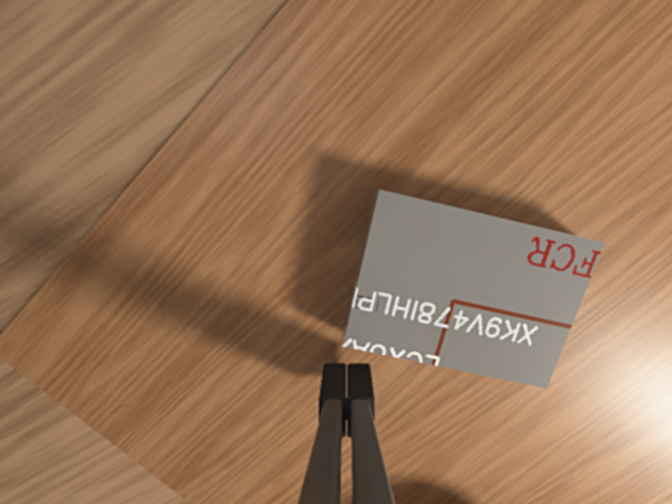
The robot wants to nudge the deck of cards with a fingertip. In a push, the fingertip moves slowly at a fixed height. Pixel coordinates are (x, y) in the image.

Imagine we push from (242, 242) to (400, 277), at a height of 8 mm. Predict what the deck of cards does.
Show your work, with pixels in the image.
In the image, it goes mostly right.
The center of mass is at (463, 291).
The push's line passes through the center of mass.
Pushing right, through the center of mass, slides it with almost no turn.
Answer: It slides along with almost no turn.
